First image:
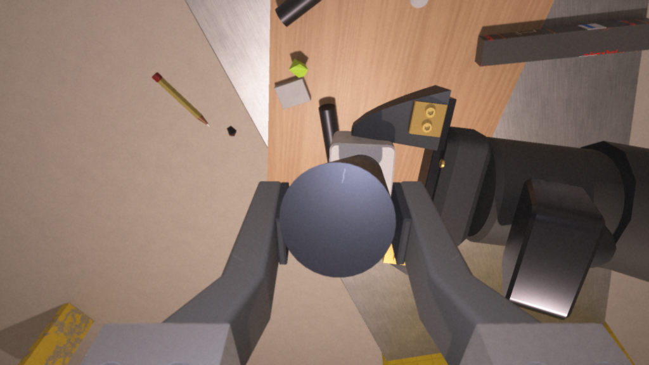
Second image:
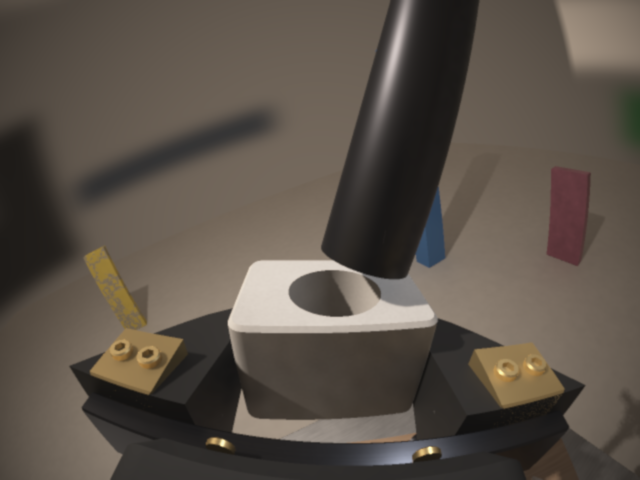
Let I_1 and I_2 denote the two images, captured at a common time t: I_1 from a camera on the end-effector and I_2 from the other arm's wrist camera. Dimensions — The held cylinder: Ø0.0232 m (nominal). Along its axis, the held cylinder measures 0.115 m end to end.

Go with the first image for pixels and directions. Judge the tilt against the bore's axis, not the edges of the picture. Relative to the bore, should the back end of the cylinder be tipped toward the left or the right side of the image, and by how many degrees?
Toward the right side, 2 degrees

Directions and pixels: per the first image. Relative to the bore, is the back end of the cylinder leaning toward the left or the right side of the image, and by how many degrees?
Toward the left side, 2 degrees

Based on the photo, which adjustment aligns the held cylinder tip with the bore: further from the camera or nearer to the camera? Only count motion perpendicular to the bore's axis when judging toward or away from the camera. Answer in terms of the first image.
further

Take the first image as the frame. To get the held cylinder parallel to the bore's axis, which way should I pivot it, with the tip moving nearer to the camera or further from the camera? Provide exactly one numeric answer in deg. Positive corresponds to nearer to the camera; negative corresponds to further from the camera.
+15

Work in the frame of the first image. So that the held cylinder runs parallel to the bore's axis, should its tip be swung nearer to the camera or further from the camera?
nearer
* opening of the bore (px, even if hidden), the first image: (363, 185)
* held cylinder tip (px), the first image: (360, 176)
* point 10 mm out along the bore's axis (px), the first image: (364, 191)
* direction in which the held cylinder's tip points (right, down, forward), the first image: [0.15, -0.09, 0.98]
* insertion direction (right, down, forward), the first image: [0.09, -0.35, 0.93]
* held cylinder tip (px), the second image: (364, 258)
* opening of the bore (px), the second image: (334, 290)
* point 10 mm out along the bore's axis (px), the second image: (336, 254)
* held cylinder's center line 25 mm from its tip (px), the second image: (394, 162)
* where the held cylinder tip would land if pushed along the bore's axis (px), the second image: (362, 285)
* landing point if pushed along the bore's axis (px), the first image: (360, 171)
